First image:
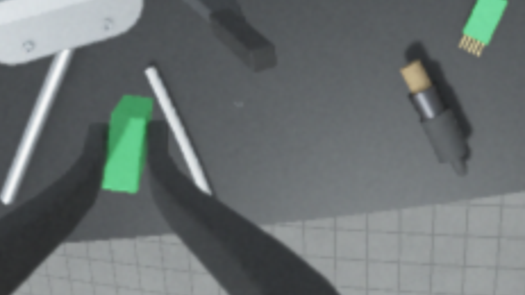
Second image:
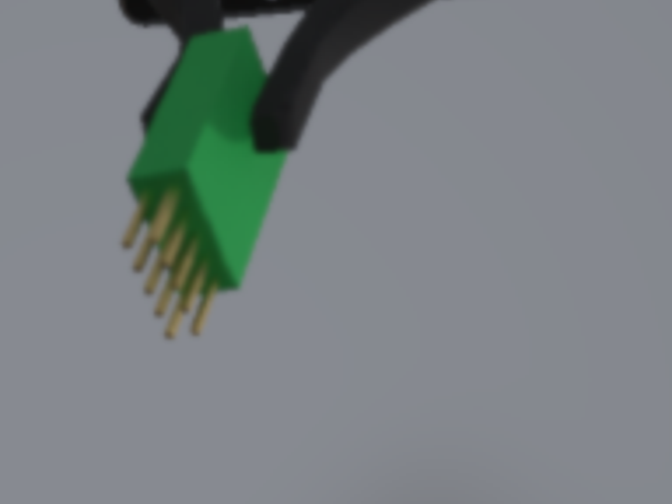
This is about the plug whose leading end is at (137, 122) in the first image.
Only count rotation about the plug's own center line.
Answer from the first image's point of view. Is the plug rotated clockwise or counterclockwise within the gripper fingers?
Clockwise
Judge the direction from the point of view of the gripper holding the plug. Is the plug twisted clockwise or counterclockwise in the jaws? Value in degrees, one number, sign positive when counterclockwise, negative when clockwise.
-9
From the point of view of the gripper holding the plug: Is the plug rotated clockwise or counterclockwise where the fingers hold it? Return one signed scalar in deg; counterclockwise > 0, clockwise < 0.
-9
